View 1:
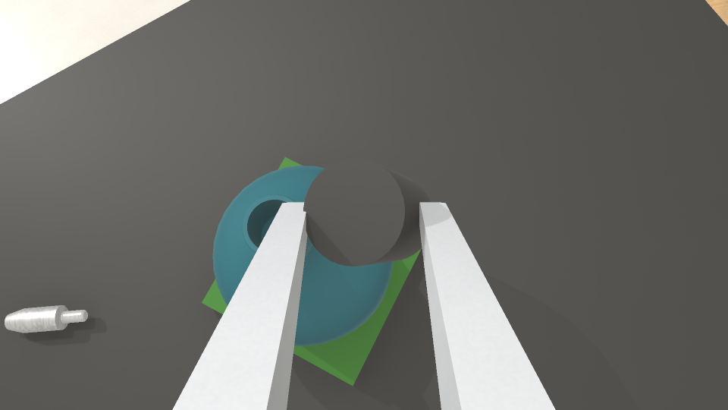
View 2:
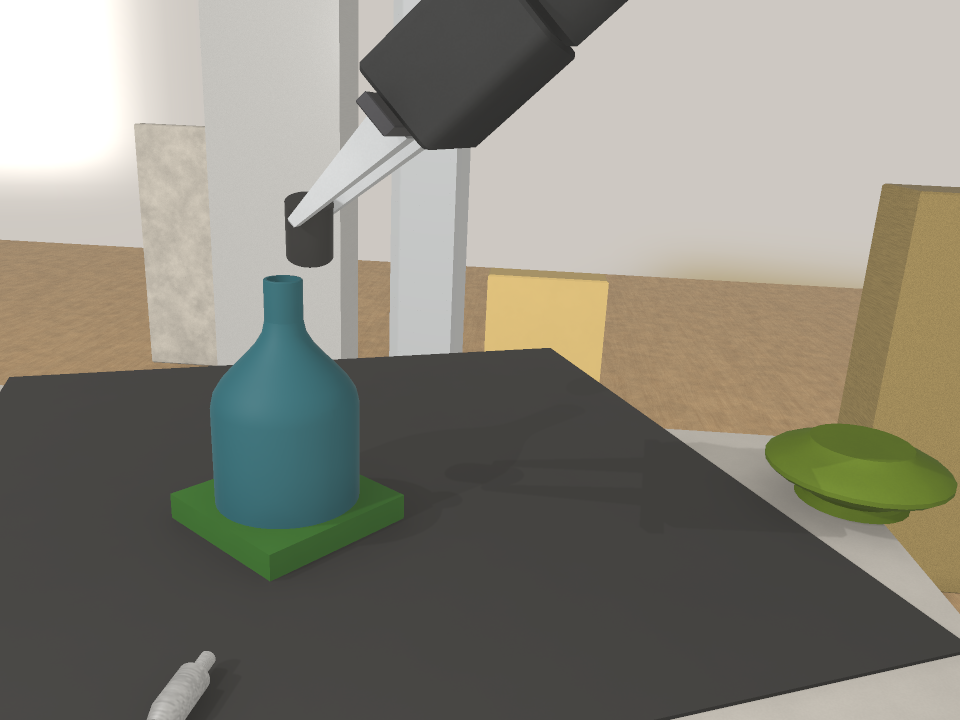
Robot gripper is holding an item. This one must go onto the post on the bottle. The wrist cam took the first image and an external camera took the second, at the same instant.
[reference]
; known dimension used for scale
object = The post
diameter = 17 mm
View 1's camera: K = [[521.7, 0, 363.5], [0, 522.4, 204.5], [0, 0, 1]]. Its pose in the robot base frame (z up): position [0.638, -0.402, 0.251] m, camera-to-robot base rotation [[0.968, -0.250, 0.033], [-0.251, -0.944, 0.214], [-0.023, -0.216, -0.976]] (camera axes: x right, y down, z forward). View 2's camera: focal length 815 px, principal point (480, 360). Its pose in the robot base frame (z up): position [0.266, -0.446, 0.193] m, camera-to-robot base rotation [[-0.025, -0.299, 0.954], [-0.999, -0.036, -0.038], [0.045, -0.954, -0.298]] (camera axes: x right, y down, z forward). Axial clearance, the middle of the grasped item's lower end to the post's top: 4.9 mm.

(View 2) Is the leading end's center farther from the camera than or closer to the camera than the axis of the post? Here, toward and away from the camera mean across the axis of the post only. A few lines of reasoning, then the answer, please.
View 2: leading end at (309, 256), post at (282, 278)
View 1: leading end at (390, 217), post at (273, 225)
Let g be the gap along the axis, d the offset away from view 2's camera, and s the offset to the right in view 2
s ≈ 12.2 mm
In view 2 it looks 10.5 mm out along the axis: 0.98 g + 0.21 d = 10.5
In view 1 it looks -21.2 mm across the axis (down is positive): -0.92 d + 0.38 s = -21.2
Solving: g = 4.7 mm, d = 28.1 mm
So: Farther
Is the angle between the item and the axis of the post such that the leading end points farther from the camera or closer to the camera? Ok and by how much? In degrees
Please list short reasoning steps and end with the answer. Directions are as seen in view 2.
If it were straight, the item would be seen about 80° from end-on
It's seen about 60° from end-on
Its tail end leans 80 - 60 = 20° closer to the camera, so its leading end points farther from the camera
So: Farther, 20°
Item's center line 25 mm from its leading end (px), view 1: (357, 212)
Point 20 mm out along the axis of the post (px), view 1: (256, 209)
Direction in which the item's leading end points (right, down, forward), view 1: [0.33, 0.06, 0.94]
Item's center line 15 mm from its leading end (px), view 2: (309, 227)
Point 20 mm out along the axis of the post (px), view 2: (281, 233)
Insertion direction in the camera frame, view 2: [-0.05, 0.95, 0.30]
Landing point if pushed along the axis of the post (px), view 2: (310, 266)
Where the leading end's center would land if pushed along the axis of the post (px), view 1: (390, 221)
